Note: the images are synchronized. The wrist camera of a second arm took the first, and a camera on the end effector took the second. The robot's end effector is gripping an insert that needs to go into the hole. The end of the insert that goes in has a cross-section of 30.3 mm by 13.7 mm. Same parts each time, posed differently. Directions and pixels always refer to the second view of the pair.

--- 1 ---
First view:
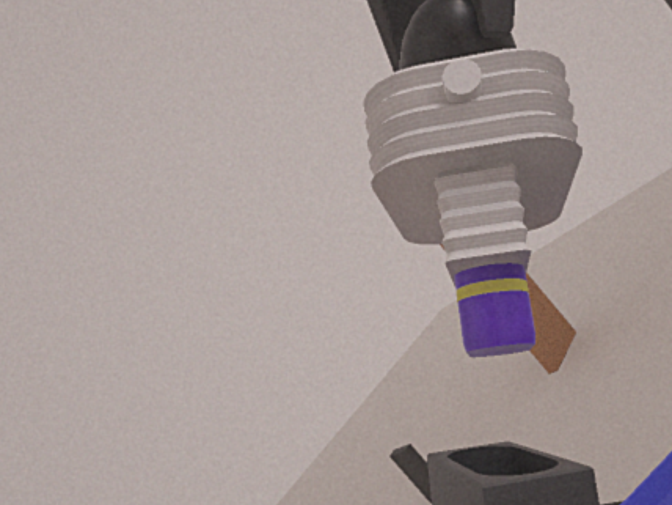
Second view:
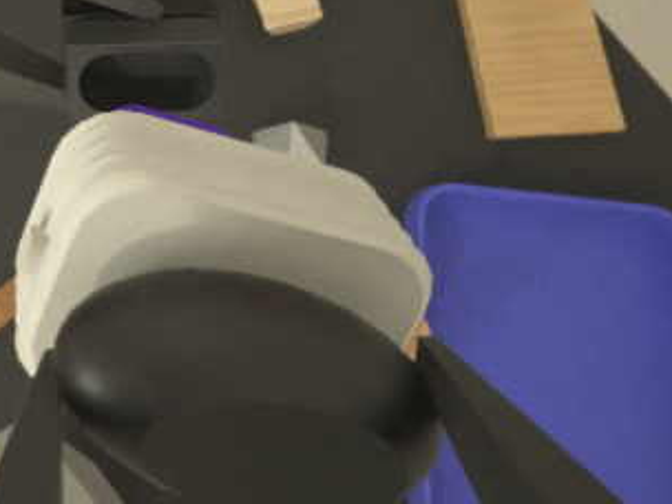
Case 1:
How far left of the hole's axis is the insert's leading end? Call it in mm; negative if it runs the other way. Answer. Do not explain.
-1.4
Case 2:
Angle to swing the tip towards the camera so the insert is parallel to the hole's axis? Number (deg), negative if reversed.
-1
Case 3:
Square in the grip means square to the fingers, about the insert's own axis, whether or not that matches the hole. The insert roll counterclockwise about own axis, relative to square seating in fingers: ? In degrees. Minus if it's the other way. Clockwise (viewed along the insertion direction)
-21
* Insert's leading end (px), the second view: (166, 143)

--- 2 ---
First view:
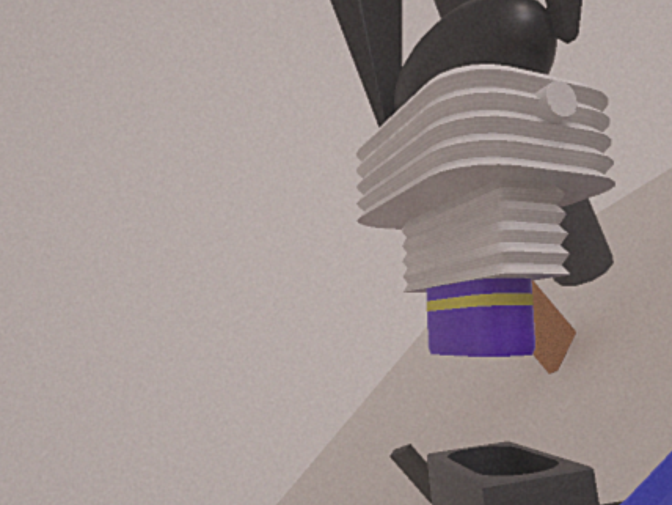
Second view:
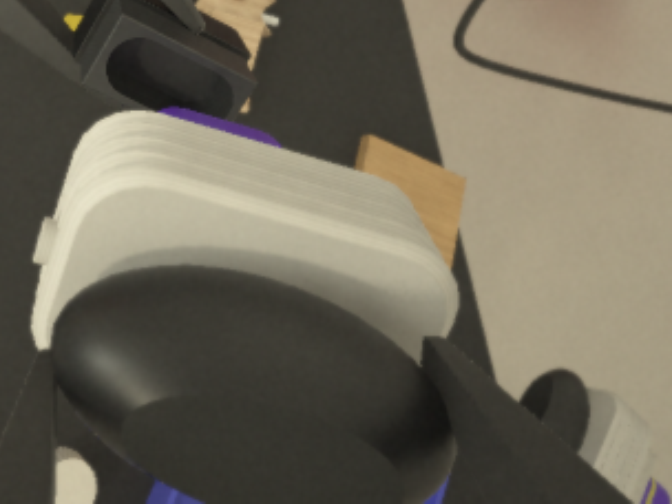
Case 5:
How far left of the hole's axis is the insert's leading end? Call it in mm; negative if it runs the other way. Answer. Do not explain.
-4.3
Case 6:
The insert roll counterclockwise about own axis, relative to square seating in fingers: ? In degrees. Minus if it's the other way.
-17
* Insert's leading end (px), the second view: (211, 146)
